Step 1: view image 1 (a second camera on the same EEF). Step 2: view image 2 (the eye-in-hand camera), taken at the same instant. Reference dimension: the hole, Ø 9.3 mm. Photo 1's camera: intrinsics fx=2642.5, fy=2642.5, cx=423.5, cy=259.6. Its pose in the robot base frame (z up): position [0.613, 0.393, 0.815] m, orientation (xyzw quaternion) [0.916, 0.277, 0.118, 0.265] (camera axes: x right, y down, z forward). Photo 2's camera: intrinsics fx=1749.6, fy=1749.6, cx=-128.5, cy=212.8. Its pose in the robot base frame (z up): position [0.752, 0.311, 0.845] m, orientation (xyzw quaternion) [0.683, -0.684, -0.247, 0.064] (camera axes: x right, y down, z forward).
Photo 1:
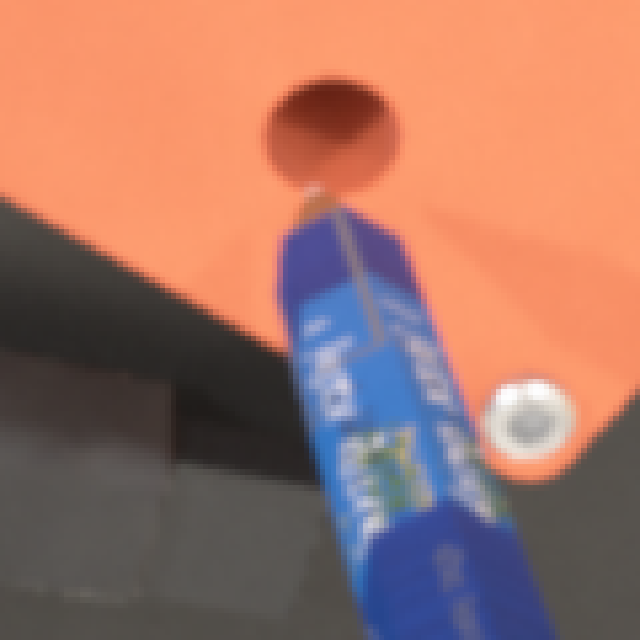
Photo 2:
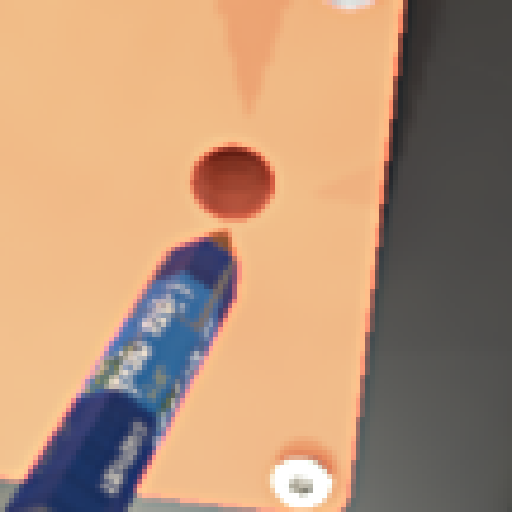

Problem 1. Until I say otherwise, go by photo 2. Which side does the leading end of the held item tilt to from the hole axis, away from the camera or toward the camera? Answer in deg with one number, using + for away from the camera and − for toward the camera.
+1
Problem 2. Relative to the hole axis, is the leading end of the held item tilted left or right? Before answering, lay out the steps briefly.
Leading end at (225, 232)
50 mm back along its center line: (92, 465)
If it were straight, that would be at (181, 492)
The difference has a component of 92.4 px left
At about 12.09 px/mm, that's 92.4 / 12.09 = 7.6 mm
Its rear end leans asin(7.6 / 50) = 9° that way, so its leading end points right
=> Right
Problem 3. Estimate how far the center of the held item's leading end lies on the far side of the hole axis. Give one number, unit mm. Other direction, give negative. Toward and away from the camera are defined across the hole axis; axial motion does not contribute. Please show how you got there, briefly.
Photo 2: leading end at (225, 232), hole at (232, 183)
Photo 1: leading end at (313, 192), hole at (332, 138)
Let g be the gap along the axis, d the offset away from photo 2's camera, and s the offset to the right in photo 2
s ≈ 0.2 mm
In photo 2 it looks 5.3 mm out along the axis: 0.42 g + 0.91 d = 5.3
In photo 1 it looks 3.3 mm out along the axis: 0.51 g - 0.6 d + 0.61 s = 3.3
Solving: g = 8.5 mm, d = 1.9 mm
=> +1.9
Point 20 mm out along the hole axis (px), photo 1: (345, 307)
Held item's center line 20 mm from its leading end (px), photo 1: (362, 341)
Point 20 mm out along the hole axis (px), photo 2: (218, 264)
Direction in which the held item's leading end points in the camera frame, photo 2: [0.39, -0.39, 0.83]
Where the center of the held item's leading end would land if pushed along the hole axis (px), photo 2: (231, 198)
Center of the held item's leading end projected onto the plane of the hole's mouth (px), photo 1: (308, 124)
